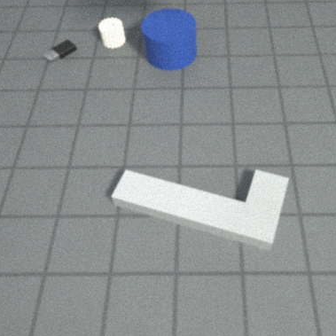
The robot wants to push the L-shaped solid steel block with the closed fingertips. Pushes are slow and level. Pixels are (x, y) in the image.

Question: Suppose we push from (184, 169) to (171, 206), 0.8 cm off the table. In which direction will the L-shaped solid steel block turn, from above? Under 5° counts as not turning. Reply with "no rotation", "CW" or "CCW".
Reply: CCW

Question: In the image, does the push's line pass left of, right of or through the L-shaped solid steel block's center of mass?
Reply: Left of it

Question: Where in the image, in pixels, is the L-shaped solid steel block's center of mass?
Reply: (209, 205)

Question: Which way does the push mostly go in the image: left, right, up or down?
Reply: down
